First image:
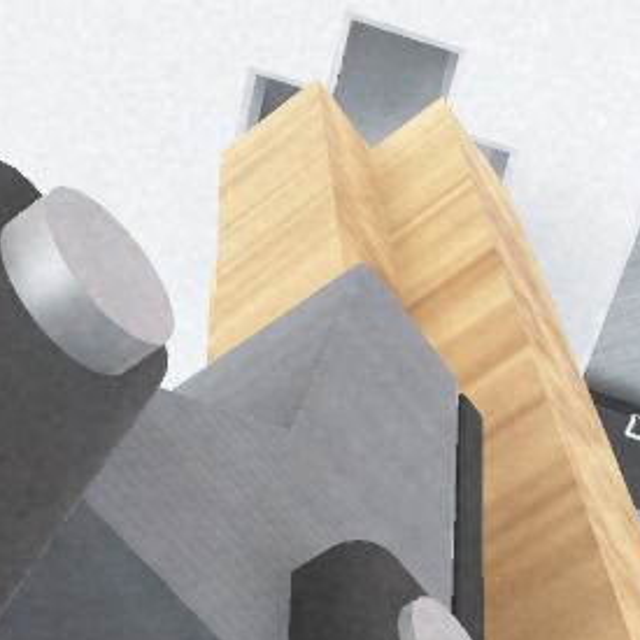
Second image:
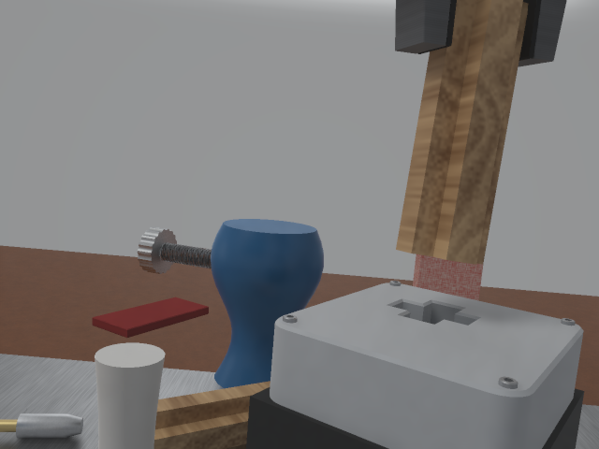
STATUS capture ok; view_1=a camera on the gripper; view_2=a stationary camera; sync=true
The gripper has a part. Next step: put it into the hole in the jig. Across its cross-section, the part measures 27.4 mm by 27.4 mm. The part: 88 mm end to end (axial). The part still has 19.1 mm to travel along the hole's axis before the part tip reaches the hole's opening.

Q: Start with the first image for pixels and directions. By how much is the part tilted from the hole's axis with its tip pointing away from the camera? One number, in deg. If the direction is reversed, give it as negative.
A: -0.8
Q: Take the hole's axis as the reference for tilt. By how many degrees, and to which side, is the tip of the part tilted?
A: 7.9° to the left
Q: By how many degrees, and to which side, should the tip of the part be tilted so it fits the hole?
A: 7.9° to the right
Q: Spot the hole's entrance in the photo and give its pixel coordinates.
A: (371, 169)
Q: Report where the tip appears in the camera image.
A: (359, 231)
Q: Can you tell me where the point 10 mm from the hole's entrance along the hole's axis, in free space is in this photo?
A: (365, 200)
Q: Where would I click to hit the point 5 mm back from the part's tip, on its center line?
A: (363, 252)
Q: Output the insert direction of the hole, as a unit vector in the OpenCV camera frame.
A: [0.00, -0.58, 0.82]
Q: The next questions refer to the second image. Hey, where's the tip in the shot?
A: (439, 256)
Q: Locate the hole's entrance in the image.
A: (432, 311)
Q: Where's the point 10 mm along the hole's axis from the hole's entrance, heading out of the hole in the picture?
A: (436, 282)
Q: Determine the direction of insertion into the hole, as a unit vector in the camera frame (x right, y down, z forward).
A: [-0.08, 0.99, 0.14]
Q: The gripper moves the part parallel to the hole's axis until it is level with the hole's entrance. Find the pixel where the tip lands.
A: (432, 311)
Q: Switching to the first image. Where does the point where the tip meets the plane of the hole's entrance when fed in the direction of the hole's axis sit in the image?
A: (371, 168)
